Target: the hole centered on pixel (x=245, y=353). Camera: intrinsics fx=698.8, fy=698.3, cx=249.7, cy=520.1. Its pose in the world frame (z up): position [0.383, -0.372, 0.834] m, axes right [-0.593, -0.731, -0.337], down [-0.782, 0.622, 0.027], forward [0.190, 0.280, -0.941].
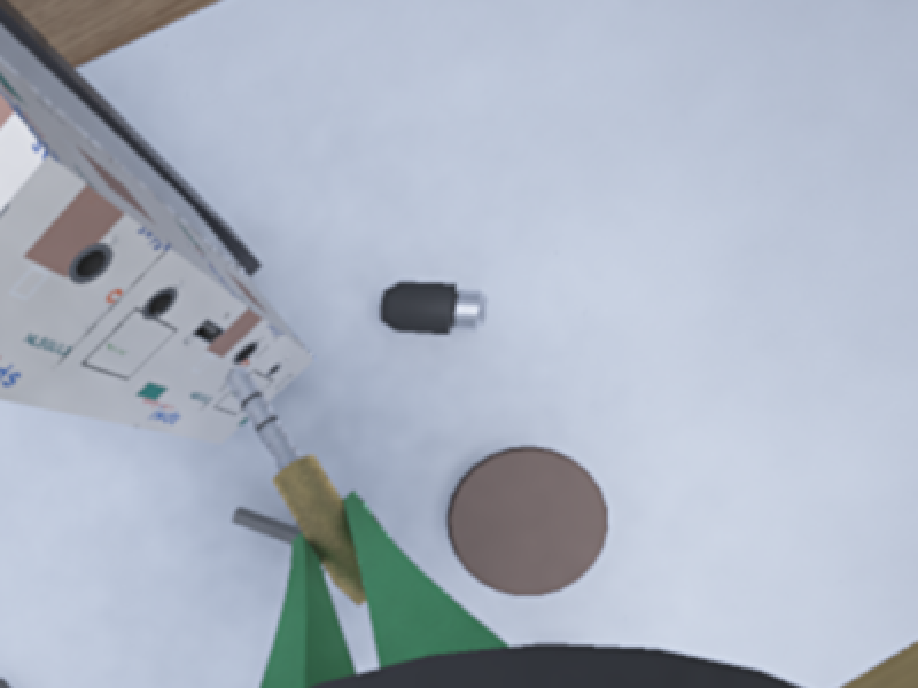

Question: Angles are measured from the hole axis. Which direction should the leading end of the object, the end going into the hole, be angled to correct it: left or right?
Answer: left
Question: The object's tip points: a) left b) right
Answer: b
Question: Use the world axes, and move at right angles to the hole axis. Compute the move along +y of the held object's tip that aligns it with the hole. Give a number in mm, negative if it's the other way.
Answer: -0.4
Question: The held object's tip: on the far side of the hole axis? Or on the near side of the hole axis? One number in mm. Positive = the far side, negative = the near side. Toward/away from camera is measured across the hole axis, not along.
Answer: -33.0
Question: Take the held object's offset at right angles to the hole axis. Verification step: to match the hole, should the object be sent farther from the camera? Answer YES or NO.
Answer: YES
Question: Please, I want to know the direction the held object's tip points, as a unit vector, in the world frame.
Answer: [0.99, -0.10, -0.09]
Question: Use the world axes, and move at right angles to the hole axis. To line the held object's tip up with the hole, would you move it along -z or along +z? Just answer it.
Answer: -z
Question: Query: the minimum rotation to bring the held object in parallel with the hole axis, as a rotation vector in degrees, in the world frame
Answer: [0, -5, 6]
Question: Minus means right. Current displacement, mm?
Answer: 5.6 mm
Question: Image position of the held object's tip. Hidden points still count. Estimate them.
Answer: [234, 372]
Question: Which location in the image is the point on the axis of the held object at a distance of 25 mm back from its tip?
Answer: [283, 452]
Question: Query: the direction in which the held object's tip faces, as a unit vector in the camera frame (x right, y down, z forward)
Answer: [-0.49, -0.84, 0.25]
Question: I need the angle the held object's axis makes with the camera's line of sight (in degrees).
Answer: 65
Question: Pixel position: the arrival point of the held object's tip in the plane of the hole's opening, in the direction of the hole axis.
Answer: [199, 328]
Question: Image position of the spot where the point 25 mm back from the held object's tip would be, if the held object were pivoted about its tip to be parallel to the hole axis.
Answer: [294, 447]
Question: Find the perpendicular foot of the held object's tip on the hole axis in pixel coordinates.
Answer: [275, 390]
